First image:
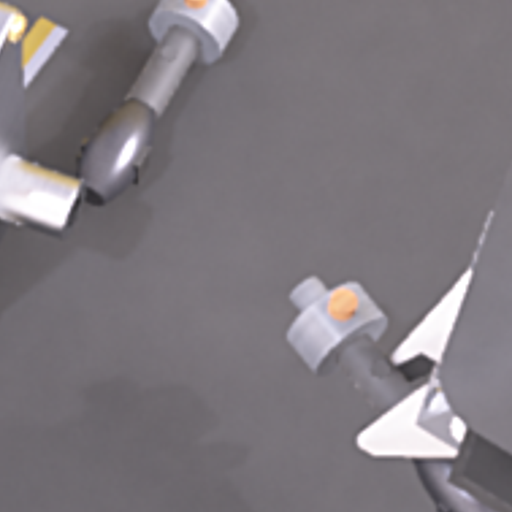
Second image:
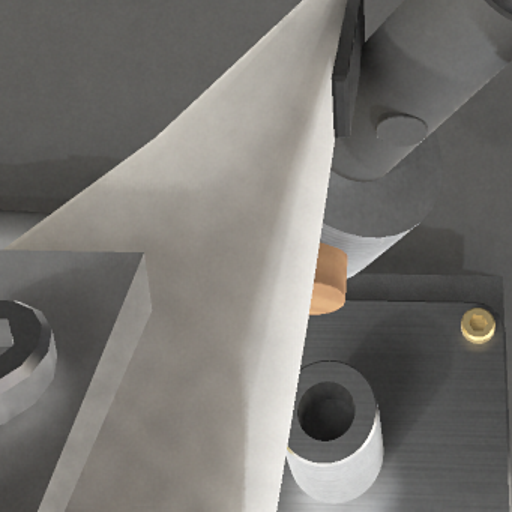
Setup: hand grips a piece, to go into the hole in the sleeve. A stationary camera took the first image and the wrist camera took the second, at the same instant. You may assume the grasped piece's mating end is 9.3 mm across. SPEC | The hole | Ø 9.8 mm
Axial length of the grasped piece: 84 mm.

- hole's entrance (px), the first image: [74, 211]
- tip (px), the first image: [303, 288]
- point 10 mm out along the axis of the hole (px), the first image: [108, 223]
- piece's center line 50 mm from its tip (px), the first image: [422, 433]
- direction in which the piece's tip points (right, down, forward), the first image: [-0.53, -0.70, 0.48]
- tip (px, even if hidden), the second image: [267, 217]
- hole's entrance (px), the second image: [326, 410]
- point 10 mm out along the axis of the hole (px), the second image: [321, 389]
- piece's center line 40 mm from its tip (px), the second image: [447, 39]
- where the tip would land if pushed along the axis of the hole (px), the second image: [315, 404]
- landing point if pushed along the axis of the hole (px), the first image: [77, 207]
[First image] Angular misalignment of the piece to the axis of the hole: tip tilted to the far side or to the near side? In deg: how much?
far side, 14.5 degrees
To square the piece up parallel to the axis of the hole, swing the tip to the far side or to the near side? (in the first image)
near side
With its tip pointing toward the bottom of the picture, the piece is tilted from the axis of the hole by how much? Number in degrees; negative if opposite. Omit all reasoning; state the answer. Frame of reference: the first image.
-30.2
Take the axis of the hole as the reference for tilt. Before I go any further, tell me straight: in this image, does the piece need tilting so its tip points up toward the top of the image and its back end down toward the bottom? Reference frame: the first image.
No
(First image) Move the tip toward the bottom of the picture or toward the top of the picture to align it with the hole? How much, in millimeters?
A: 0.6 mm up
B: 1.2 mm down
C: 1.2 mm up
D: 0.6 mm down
B
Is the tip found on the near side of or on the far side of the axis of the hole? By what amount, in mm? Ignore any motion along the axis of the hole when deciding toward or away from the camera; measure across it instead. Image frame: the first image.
far side, 1.8 mm
